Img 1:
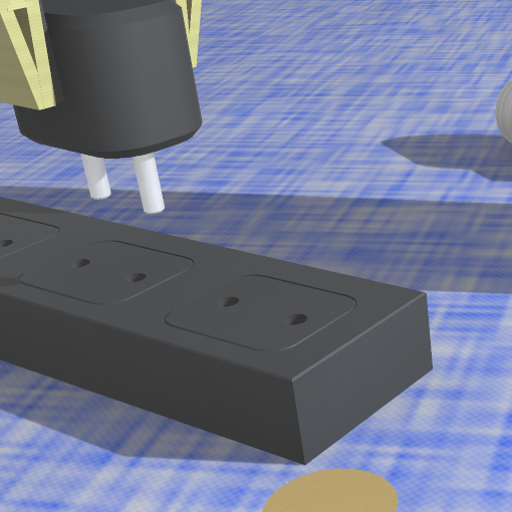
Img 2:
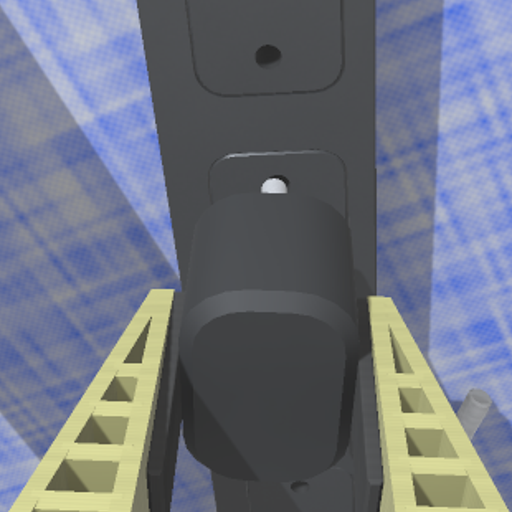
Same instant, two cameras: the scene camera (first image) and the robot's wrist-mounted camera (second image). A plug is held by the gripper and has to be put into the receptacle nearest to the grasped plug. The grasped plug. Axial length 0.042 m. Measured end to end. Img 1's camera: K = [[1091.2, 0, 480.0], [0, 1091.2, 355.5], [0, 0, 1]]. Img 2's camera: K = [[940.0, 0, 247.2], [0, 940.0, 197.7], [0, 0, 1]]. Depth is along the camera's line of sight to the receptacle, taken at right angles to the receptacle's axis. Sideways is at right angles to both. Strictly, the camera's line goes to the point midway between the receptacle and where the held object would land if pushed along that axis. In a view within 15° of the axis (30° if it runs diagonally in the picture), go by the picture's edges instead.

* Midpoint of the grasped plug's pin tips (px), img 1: (127, 203)
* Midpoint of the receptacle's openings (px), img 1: (106, 270)
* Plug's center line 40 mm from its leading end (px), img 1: (85, 13)
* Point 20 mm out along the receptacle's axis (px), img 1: (86, 187)
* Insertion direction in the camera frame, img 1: [0.05, 0.88, 0.47]
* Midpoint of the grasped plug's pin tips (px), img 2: (272, 229)
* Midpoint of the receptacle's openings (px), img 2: (280, 222)
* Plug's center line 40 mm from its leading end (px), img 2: (267, 391)
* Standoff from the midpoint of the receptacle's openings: 17.7 mm
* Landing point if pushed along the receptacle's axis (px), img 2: (274, 175)
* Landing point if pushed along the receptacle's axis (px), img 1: (143, 278)
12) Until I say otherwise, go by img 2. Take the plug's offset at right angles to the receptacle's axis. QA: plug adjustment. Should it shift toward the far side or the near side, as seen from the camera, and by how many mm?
Far side, 11.7 mm
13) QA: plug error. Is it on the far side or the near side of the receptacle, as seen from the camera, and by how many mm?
Near side, 11.7 mm
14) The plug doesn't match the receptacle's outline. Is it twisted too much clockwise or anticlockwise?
clockwise
